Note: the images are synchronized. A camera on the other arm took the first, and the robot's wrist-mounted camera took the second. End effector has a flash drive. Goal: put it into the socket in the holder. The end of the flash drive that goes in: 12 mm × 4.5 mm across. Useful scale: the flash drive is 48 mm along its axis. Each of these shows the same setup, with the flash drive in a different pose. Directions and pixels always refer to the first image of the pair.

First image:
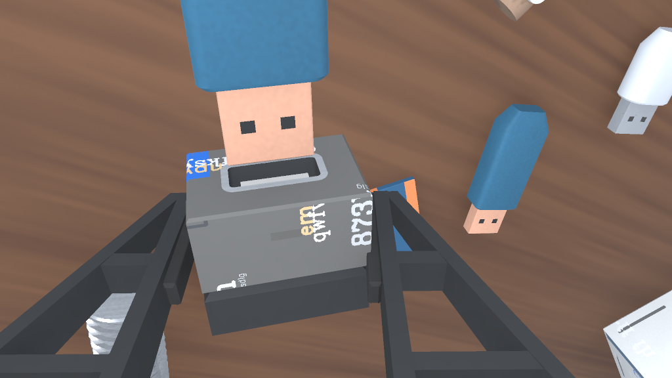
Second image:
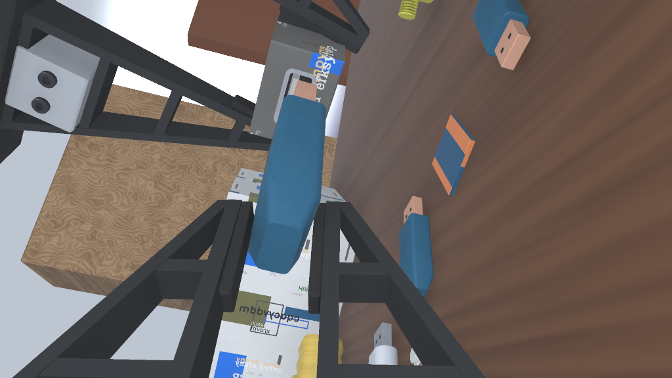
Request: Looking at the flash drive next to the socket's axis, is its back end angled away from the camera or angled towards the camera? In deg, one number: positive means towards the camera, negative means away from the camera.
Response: 0
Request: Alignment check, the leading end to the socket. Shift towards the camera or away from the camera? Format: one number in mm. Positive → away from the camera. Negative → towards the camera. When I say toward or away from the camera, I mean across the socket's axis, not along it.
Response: -1.5
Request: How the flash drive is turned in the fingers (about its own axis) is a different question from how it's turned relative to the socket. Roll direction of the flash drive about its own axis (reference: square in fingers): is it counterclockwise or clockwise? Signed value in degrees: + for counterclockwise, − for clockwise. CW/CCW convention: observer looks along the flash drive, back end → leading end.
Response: -17
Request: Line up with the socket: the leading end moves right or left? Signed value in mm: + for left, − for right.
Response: -0.3
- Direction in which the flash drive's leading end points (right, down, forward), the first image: [0.01, 0.81, 0.58]

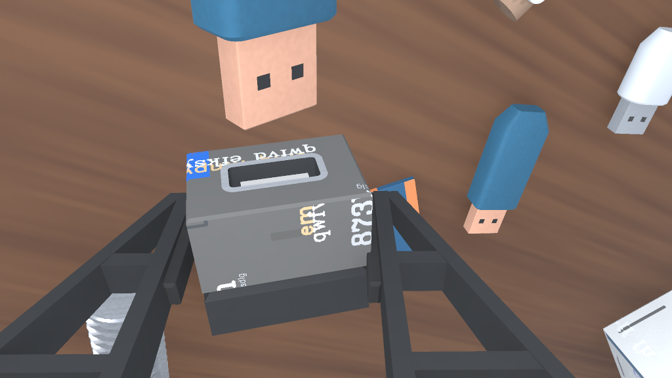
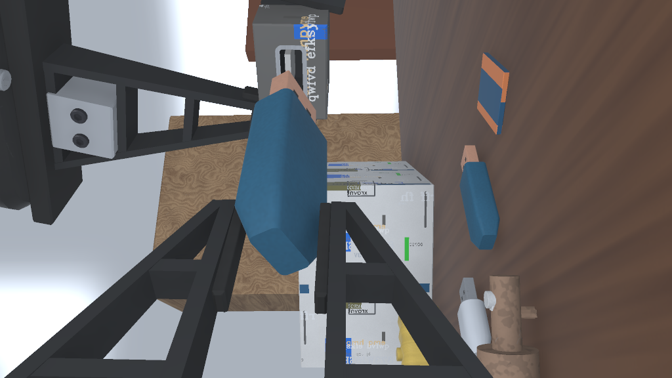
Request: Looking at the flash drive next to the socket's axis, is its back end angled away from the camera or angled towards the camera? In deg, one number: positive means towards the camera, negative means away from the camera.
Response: -2
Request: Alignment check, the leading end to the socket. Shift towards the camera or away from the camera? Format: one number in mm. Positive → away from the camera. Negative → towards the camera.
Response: -1.4
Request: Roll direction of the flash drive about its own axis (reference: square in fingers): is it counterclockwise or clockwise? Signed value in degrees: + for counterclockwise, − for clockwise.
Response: 29
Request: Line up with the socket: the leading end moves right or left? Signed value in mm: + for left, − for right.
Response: 0.6
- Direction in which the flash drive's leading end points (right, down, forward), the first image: [-0.01, 0.83, 0.55]

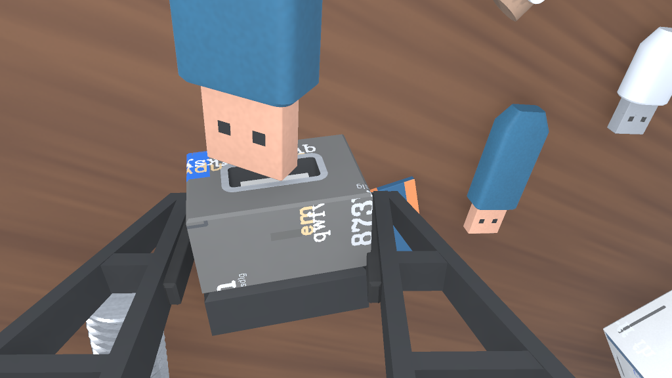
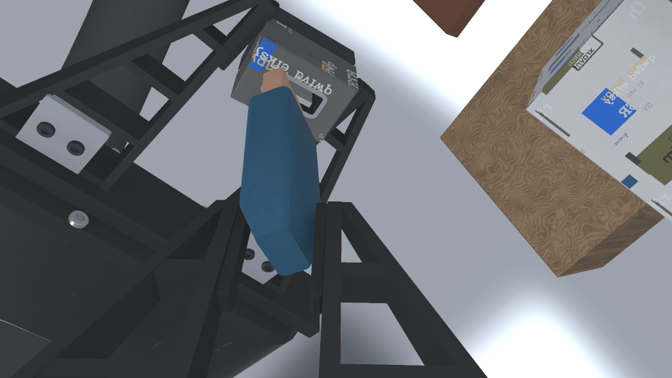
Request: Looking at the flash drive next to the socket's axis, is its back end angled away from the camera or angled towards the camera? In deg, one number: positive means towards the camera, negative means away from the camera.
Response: 1
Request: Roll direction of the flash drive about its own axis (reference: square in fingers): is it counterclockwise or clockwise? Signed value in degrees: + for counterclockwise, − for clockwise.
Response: 21
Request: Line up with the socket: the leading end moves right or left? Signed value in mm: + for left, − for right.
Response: -2.8
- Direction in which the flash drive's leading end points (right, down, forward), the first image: [-0.06, 0.81, 0.58]
